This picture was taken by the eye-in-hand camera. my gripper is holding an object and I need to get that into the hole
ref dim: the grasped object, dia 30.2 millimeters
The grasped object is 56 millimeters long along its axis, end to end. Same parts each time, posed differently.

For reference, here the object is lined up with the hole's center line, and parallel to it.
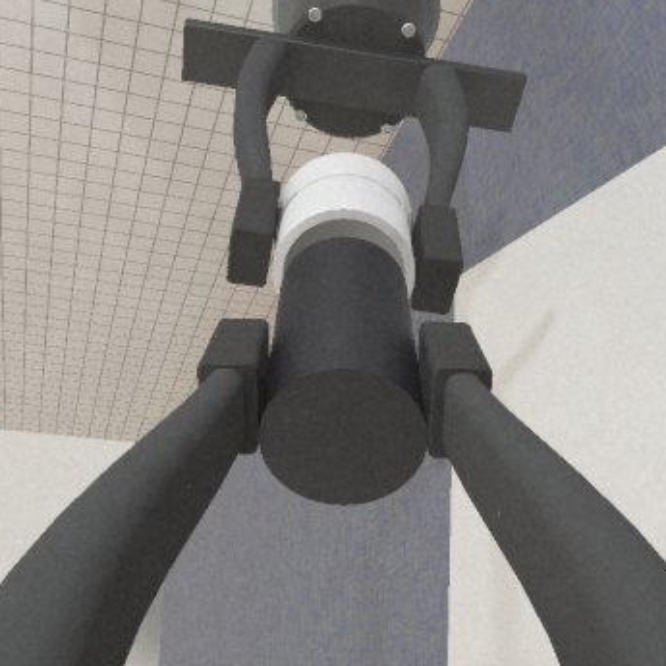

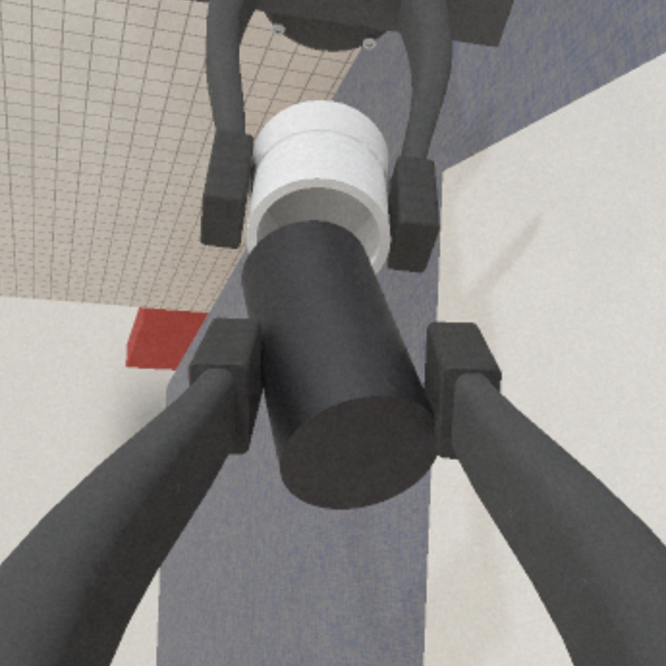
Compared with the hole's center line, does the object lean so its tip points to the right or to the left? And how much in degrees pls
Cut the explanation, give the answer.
left, 12°
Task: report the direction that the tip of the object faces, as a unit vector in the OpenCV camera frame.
[-0.19, -0.62, 0.76]

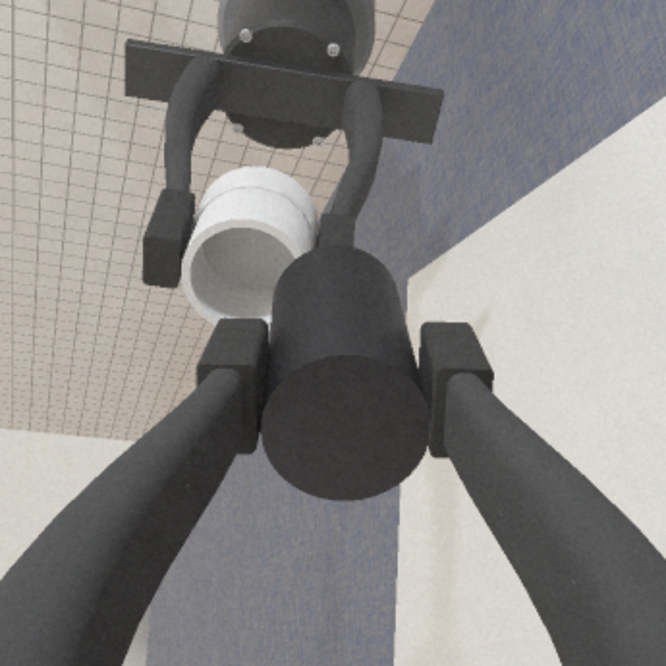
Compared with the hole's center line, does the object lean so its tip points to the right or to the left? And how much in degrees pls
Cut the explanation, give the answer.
left, 2°
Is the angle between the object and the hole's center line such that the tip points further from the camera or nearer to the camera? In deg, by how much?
further, 5°
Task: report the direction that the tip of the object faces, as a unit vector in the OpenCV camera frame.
[-0.01, -0.40, 0.92]

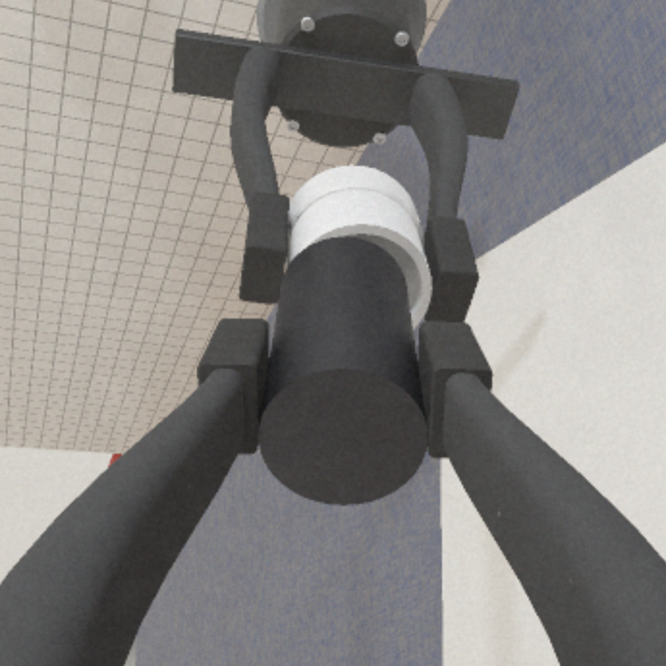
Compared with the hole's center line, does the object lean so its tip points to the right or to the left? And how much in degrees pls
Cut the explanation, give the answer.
right, 3°
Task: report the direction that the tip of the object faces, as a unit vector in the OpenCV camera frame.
[0.03, -0.48, 0.88]

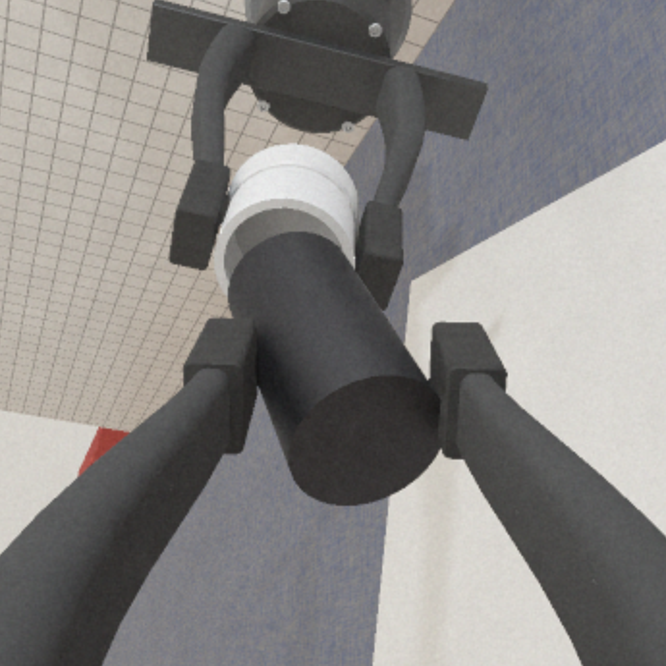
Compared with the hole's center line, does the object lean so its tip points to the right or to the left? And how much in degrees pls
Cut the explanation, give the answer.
left, 18°
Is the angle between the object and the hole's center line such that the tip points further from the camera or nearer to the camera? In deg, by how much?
nearer, 1°
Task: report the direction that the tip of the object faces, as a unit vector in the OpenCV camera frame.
[-0.28, -0.52, 0.81]
